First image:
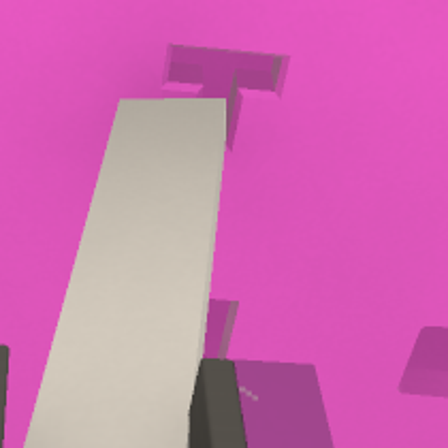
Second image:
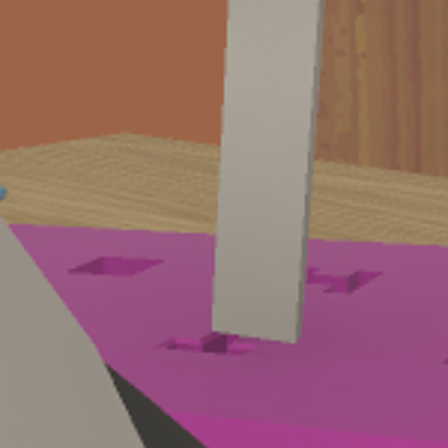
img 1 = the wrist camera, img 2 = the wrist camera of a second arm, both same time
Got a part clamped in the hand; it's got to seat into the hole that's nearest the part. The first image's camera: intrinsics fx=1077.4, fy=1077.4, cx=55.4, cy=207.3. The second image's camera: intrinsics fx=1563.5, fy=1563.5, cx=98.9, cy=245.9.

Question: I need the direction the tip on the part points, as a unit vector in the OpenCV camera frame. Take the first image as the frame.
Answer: [0.18, -0.56, 0.81]

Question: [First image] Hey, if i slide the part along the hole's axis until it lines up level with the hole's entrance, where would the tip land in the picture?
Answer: x=174, y=138

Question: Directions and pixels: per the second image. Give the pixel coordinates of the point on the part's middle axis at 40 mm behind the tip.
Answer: x=280, y=46

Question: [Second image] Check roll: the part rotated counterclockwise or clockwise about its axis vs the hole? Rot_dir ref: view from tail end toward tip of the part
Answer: Counterclockwise

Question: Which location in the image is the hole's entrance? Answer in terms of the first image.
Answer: x=219, y=101

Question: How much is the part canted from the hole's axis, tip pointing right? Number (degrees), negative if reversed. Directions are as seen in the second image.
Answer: -5.5

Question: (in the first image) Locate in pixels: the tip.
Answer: x=174, y=144

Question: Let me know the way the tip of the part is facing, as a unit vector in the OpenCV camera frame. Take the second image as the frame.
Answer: [-0.03, 0.95, 0.30]

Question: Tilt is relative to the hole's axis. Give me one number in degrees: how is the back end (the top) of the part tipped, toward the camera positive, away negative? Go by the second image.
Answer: +5.2°

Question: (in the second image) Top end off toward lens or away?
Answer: toward

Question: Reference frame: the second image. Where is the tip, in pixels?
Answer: x=263, y=323

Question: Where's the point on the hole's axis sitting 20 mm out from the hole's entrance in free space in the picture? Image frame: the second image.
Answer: x=212, y=200

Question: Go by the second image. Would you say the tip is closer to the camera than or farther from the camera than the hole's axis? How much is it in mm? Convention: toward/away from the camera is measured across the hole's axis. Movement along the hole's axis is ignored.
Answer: Farther, 3.1 mm

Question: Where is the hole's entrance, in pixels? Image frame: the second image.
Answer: x=219, y=338

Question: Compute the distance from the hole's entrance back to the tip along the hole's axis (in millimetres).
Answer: 1.2 mm

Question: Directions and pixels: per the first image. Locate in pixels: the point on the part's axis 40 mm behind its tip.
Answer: x=132, y=381

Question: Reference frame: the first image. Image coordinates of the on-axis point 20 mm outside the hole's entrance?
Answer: x=231, y=209

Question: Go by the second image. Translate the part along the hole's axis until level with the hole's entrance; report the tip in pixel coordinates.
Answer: x=263, y=331

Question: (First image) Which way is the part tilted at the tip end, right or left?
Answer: Right

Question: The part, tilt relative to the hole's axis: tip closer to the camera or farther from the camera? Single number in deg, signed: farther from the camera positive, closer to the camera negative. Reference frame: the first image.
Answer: 3.8
